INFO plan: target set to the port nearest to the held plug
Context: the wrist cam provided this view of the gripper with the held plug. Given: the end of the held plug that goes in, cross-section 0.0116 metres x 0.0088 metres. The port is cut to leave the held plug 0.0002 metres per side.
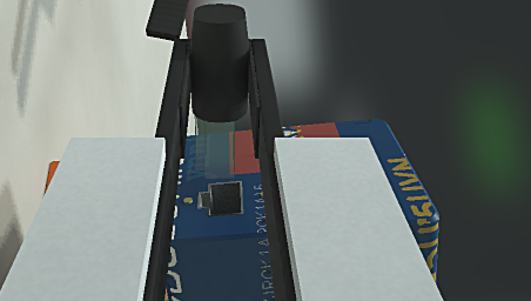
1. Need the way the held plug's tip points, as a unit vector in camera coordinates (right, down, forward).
[0.00, 0.91, 0.41]

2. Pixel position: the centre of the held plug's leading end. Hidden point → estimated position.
(219, 165)

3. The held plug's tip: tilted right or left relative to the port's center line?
left

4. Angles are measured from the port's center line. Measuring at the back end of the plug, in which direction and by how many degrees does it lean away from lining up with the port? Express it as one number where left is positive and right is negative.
-6°

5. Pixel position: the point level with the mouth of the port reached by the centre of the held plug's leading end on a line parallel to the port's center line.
(222, 185)

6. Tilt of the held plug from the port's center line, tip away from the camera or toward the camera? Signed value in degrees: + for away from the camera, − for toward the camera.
2

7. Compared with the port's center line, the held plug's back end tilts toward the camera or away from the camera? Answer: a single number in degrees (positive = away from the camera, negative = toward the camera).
-2

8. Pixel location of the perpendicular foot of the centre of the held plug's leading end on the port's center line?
(222, 177)

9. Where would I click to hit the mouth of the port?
(225, 198)

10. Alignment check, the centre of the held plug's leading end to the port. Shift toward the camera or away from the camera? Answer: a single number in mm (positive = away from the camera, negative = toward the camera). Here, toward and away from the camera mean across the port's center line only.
-5
